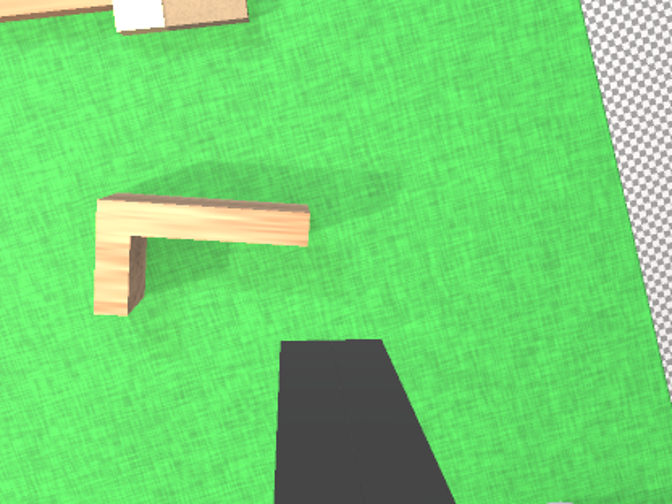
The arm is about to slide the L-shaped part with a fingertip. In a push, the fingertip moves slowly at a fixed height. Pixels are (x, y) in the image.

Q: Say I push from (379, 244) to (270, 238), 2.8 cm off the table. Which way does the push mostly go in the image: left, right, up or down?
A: left

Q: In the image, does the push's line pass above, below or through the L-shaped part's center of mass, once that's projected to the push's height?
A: Through it

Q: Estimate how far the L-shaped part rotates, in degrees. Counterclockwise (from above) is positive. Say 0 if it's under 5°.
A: 0
